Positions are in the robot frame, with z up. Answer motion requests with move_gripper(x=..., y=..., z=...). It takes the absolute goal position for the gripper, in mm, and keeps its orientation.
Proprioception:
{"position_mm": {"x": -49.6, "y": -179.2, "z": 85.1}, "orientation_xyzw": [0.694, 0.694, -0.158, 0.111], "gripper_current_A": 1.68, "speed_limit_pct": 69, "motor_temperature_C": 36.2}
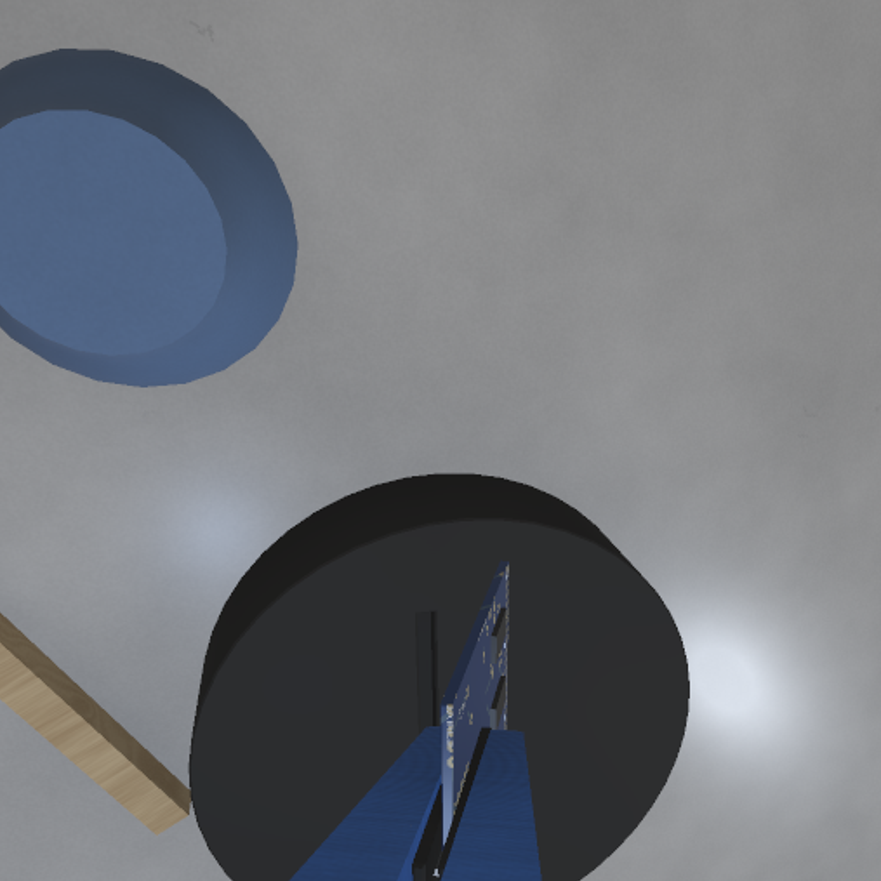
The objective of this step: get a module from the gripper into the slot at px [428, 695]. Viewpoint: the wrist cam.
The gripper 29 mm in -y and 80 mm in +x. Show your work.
Now at {"x": -49.6, "y": -179.2, "z": 85.1}
Move by {"x": 80.0, "y": -29.0, "z": 0.0}
x: -49.6 + 80.0 = 30.4
y: -179.2 - 29.0 = -208.2
z: 85.1 + 0.0 = 85.1
Final answer: move_gripper(x=30.4, y=-208.2, z=85.1)

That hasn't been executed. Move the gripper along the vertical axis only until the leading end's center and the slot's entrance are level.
move_gripper(x=-49.6, y=-179.2, z=60.9)
